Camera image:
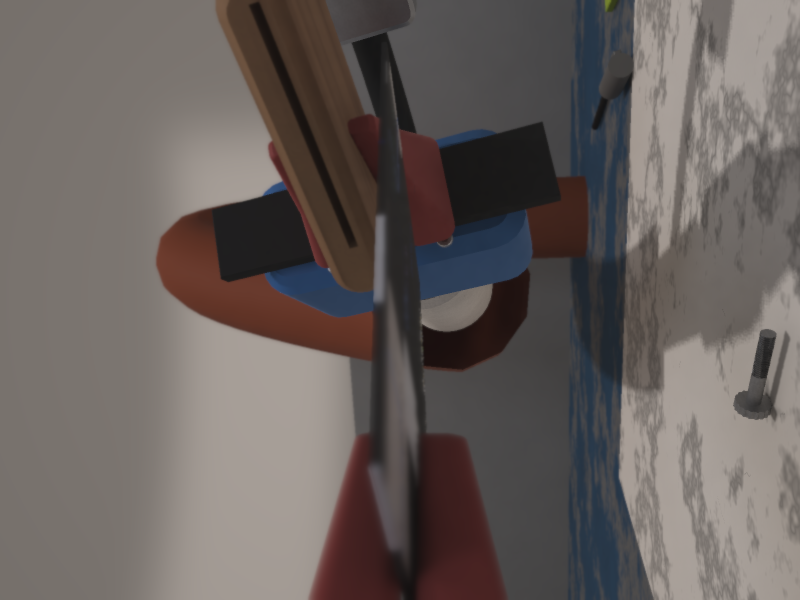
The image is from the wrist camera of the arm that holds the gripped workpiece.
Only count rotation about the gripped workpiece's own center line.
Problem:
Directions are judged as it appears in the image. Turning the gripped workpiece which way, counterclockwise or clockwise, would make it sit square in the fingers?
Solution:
Clockwise
